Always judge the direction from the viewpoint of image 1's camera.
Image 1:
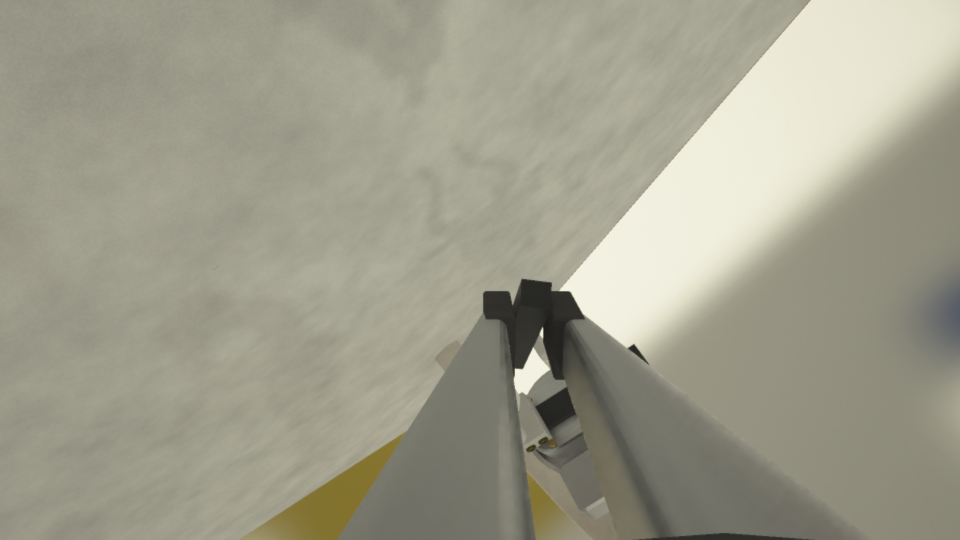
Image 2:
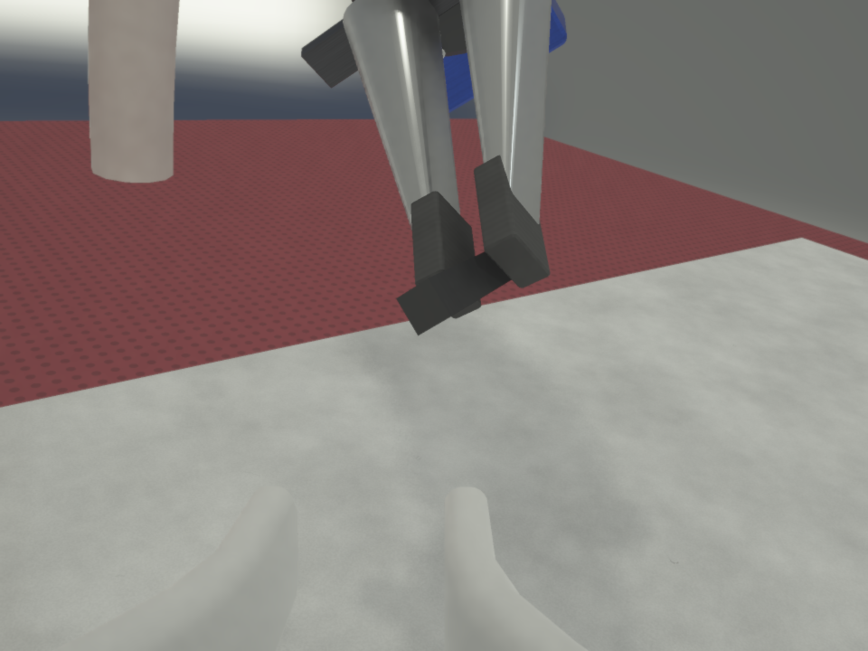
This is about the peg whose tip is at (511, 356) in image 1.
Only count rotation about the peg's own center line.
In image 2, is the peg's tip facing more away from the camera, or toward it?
Toward

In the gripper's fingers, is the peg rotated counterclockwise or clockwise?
Clockwise
